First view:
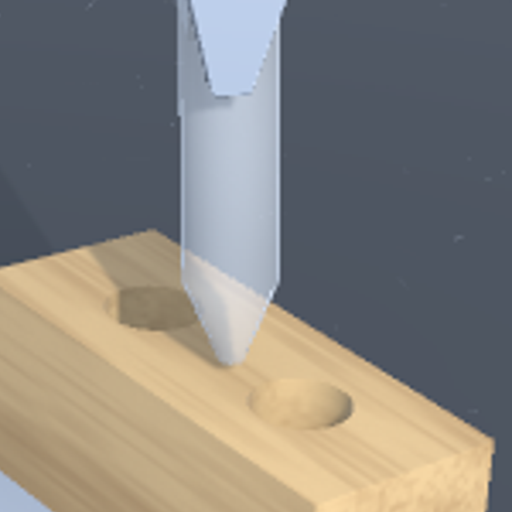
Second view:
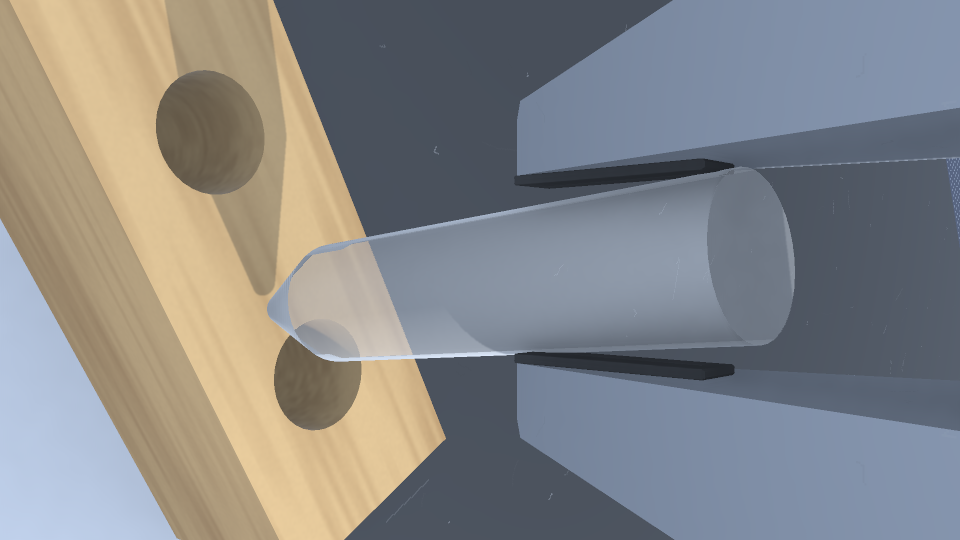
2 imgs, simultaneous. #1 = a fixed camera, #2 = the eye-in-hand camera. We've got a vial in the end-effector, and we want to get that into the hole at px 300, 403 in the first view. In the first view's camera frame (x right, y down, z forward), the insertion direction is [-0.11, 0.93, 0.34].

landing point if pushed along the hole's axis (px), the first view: (230,374)

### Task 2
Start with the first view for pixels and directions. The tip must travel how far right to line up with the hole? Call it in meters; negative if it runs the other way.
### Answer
0.0105

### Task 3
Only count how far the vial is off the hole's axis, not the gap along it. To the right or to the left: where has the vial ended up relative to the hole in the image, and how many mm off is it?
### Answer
To the left, 10.5 mm
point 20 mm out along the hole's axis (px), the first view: (312,278)
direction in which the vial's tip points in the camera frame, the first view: [-0.03, 0.96, 0.28]
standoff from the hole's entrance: 0.0024 m
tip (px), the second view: (278,309)
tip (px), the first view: (231,359)
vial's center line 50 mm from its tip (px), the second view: (584,274)

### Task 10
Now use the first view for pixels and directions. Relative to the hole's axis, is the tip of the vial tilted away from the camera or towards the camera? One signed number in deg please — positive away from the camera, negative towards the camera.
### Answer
-5

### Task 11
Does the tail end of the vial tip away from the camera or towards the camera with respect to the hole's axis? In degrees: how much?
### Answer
away, 5°
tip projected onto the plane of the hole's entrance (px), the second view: (267,308)

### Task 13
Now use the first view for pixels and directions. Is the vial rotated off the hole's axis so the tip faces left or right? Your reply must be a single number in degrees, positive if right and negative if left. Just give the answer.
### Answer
5

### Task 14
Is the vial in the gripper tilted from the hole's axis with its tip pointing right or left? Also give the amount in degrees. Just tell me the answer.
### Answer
right, 5°
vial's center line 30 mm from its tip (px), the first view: (230,164)

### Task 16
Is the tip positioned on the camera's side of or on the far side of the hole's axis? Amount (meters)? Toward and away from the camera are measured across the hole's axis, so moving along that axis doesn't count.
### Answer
far side, 0.0073 m

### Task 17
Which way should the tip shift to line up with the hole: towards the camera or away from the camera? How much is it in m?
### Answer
towards, 0.0073 m
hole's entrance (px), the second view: (319,374)
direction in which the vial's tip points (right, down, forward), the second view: [-0.72, 0.09, 0.69]
